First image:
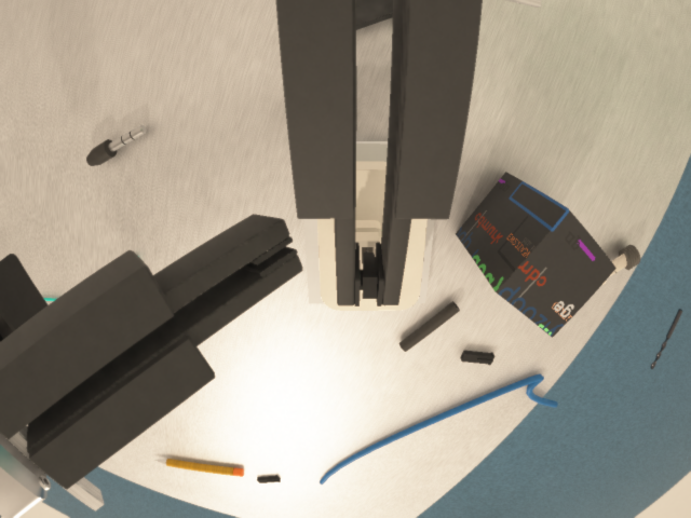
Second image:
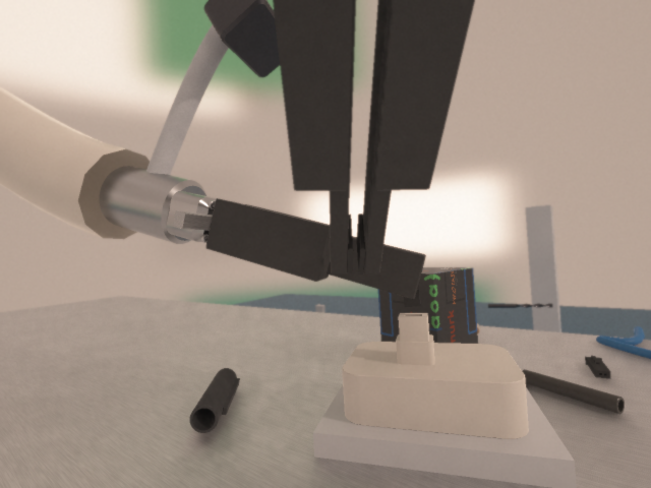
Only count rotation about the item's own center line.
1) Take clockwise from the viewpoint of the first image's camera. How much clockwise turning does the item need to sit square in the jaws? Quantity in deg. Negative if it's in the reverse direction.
0
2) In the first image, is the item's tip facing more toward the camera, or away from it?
Away
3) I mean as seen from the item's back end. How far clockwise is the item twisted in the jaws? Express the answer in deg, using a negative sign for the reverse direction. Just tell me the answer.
0
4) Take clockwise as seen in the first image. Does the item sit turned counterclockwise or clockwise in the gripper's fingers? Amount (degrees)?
0°
